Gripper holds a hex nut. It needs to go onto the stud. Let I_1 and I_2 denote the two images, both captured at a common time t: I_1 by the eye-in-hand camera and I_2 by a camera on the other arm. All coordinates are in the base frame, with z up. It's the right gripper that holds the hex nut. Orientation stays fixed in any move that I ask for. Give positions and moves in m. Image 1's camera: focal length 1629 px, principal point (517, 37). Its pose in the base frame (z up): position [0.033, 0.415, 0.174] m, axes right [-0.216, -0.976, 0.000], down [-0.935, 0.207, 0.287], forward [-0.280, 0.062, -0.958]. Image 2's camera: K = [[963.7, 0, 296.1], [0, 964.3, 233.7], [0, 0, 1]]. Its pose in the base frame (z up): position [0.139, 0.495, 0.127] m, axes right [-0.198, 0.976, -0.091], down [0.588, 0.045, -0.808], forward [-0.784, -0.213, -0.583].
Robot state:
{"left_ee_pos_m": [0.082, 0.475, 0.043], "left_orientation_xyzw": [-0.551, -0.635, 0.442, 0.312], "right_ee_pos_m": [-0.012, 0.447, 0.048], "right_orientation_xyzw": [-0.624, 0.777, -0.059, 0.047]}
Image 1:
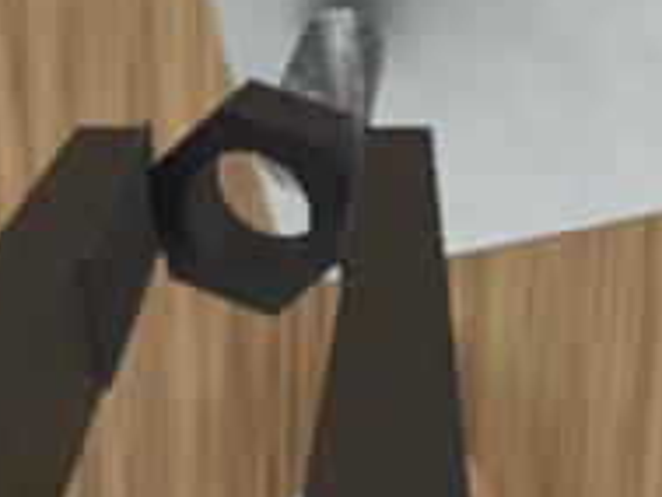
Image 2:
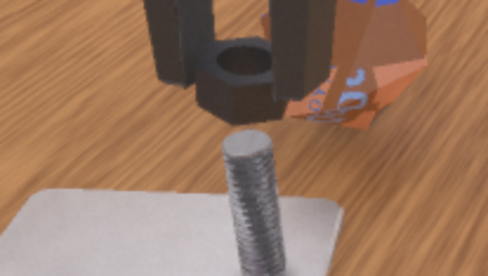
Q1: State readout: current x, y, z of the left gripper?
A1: [0.082, 0.475, 0.043]
